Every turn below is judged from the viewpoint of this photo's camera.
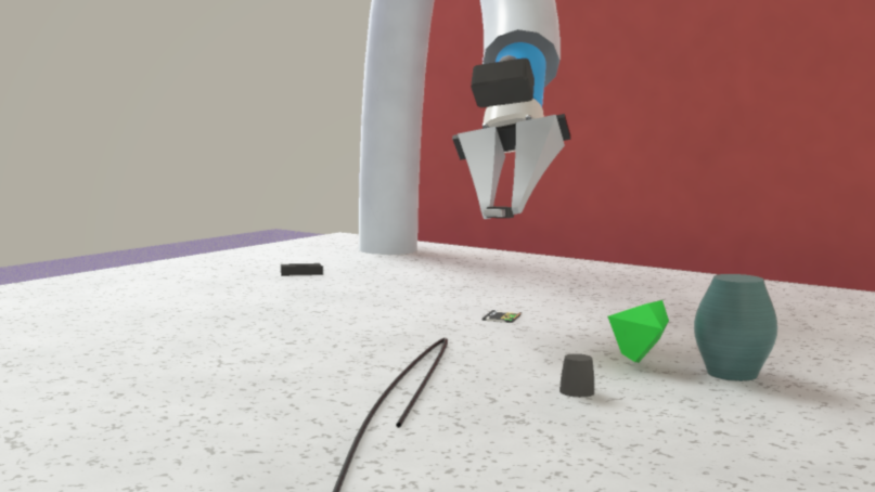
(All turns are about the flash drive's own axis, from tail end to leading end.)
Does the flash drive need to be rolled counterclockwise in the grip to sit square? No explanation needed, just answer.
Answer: Yes

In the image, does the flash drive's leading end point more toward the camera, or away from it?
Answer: Toward

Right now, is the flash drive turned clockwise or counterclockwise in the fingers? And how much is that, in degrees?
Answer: Clockwise, 12°
